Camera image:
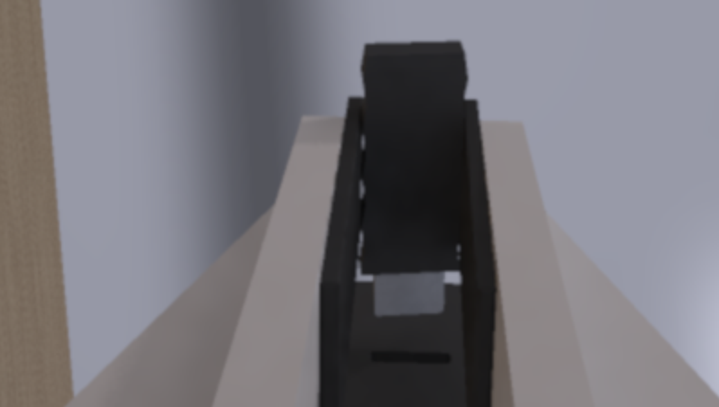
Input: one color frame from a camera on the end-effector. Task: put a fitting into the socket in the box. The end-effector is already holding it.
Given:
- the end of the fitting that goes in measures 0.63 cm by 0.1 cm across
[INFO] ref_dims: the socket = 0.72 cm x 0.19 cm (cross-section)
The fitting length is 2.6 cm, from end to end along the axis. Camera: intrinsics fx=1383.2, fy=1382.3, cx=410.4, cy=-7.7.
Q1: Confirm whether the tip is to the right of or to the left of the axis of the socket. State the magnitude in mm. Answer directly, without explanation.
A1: 0 mm
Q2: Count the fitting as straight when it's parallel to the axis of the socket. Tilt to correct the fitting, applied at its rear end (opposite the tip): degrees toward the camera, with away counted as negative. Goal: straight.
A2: -5.1°
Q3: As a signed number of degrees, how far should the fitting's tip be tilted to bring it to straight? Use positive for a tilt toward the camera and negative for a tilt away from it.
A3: +5.1°
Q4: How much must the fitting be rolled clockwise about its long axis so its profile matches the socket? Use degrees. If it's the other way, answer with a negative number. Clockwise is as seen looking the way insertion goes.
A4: +7.2
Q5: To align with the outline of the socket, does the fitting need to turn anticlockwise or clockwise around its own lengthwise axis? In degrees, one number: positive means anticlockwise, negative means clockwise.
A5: -7.2
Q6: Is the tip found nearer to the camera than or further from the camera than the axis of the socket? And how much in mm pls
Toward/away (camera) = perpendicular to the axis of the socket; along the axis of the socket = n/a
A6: further, 4 mm
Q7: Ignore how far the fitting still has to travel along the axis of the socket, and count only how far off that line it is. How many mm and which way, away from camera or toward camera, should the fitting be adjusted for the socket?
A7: 4 mm toward the camera.
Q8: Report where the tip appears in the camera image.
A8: (408, 311)
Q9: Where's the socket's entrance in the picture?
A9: (410, 357)
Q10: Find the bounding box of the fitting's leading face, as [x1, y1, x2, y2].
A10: [372, 306, 443, 316]
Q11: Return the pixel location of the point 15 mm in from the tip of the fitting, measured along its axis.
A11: (411, 163)
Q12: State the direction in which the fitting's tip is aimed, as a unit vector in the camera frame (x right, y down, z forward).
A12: [-0.02, 0.93, 0.36]
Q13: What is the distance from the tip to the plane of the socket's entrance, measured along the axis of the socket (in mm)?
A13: 3 mm
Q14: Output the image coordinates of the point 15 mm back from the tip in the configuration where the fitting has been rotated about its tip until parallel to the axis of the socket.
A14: (412, 156)
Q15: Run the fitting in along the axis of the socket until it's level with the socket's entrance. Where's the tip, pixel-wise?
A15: (407, 336)
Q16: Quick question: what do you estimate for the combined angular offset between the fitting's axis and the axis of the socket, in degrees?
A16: 5.1°
